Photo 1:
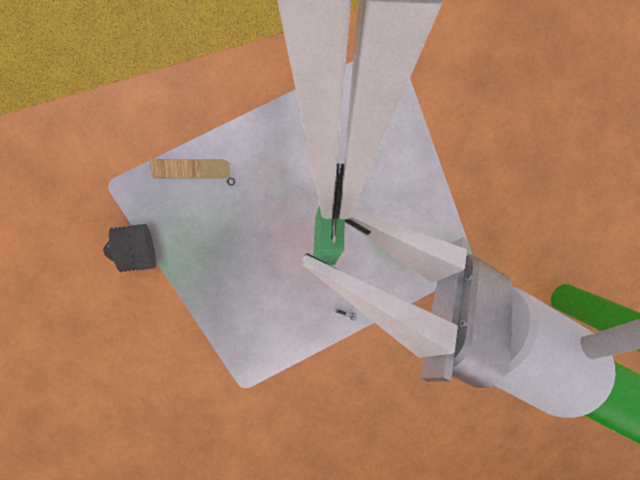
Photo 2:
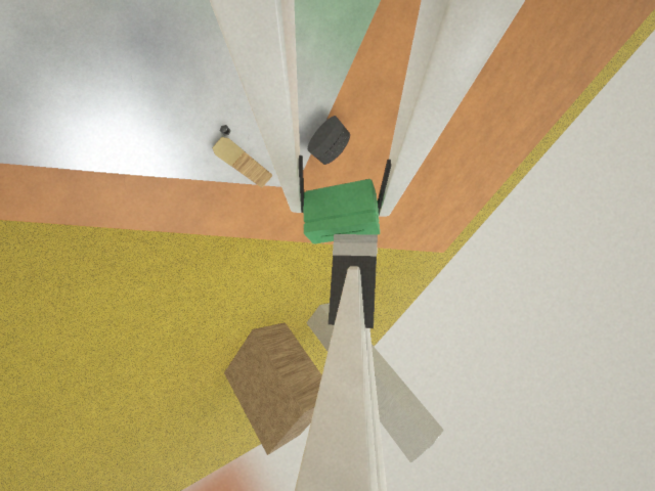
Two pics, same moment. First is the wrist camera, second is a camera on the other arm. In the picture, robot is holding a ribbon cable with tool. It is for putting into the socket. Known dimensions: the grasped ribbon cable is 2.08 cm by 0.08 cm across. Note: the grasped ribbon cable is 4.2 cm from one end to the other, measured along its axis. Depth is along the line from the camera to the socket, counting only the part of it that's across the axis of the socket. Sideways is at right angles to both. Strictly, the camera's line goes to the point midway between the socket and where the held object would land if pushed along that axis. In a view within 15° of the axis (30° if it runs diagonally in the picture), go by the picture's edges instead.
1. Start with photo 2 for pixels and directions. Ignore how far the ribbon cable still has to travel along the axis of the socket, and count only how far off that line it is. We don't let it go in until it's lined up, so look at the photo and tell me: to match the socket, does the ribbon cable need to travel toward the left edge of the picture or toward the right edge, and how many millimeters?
Toward the left edge, 6 mm
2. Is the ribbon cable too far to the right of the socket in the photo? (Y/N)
Y
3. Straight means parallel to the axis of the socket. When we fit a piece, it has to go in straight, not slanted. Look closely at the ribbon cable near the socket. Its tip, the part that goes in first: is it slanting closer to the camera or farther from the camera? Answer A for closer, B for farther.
A
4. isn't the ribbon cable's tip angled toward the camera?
yes
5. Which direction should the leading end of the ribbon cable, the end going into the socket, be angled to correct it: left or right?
left
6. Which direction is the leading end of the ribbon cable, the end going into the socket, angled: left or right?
right
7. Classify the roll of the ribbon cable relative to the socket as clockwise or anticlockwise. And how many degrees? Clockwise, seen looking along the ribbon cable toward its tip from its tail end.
clockwise, 1 degree
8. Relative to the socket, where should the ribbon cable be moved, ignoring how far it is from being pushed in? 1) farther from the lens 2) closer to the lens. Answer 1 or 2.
1
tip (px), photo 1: (334, 231)
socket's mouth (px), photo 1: (332, 223)
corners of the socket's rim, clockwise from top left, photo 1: (332, 207), (334, 208), (333, 239), (331, 239)
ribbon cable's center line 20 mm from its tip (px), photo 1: (336, 209)
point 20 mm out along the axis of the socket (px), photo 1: (341, 205)
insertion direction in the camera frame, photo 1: [-0.19, 0.42, 0.89]
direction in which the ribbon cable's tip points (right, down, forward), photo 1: [-0.02, 0.57, 0.82]
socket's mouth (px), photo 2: (342, 233)
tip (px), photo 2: (355, 234)
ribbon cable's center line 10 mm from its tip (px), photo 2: (354, 255)
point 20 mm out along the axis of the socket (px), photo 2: (344, 273)
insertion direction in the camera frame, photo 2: [-0.03, -0.92, 0.38]
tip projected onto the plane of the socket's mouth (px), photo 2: (355, 231)
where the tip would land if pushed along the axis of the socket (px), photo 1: (333, 233)
